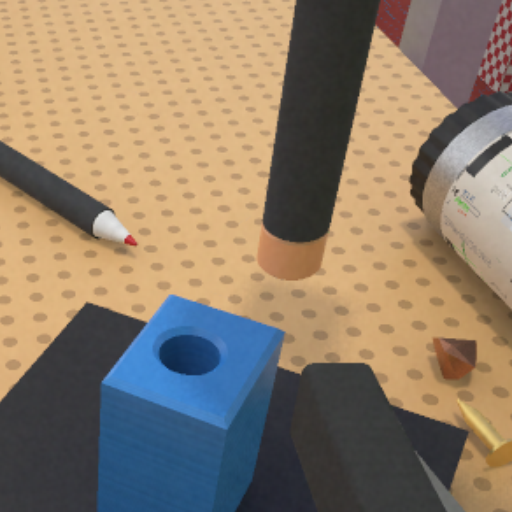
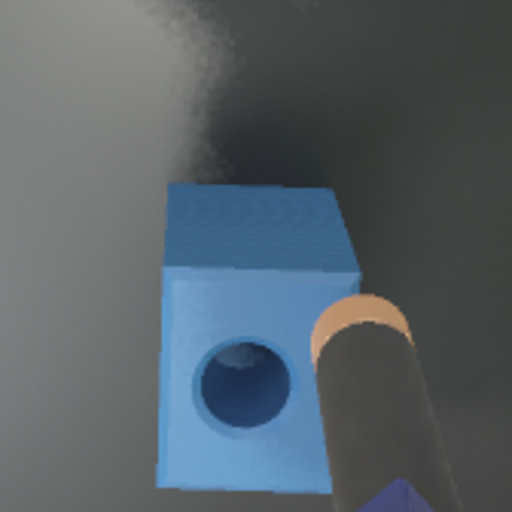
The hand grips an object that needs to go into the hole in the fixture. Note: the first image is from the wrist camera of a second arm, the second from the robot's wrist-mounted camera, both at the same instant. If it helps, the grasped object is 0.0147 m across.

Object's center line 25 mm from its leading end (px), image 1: (306, 168)
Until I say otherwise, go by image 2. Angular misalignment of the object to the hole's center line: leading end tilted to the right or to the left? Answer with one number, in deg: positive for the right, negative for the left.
1
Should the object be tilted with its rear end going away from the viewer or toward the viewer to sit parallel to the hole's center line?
Toward
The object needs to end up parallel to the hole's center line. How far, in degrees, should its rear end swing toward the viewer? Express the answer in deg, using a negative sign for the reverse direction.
3
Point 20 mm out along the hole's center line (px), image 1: (198, 283)
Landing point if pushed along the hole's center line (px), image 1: (273, 332)
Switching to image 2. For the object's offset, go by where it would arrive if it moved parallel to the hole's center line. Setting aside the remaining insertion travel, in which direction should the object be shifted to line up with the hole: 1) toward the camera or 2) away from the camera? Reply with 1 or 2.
2
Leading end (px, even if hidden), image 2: (359, 339)
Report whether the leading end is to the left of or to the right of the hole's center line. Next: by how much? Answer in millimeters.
18.9 mm right
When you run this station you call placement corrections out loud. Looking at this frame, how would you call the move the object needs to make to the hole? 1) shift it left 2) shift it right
1
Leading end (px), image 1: (288, 262)
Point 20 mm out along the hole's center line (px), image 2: (249, 434)
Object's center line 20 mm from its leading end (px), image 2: (371, 394)
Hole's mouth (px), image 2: (245, 389)
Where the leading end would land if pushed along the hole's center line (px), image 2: (347, 297)
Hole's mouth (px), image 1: (190, 350)
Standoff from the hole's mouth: 20.9 mm
